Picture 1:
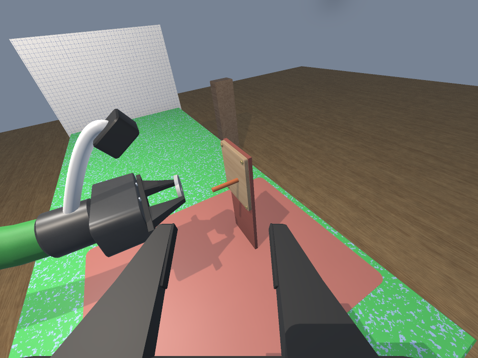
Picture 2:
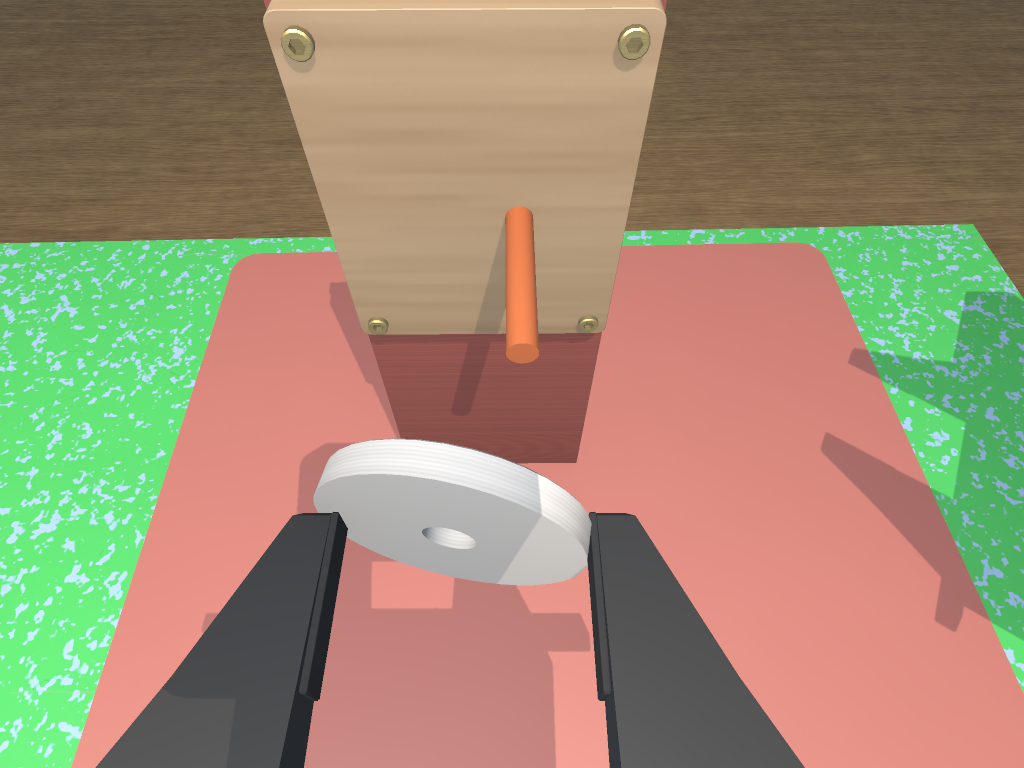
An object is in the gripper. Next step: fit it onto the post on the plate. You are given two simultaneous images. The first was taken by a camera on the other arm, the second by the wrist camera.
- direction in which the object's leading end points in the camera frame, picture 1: [0.95, -0.25, 0.18]
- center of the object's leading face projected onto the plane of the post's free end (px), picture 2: (466,307)
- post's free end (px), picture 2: (522,353)
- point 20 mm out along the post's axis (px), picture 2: (524,440)

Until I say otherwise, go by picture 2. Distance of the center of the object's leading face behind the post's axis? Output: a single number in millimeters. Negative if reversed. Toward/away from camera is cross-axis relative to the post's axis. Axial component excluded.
-13.7

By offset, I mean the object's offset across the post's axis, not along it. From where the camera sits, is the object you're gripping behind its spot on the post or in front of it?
In front

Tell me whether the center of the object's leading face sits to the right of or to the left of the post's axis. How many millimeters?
10.8 mm left

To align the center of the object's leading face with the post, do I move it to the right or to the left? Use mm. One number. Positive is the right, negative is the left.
10.8

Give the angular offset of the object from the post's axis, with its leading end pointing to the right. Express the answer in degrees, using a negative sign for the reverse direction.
12
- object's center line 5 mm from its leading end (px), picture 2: (449,538)
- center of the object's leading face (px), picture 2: (457,505)
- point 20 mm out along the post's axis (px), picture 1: (199,195)
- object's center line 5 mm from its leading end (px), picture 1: (177,189)
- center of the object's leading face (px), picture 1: (181,188)
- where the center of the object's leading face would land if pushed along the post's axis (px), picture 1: (207,178)
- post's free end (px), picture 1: (212,190)

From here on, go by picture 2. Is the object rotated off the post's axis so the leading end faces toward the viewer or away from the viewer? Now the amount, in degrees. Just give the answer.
1° toward
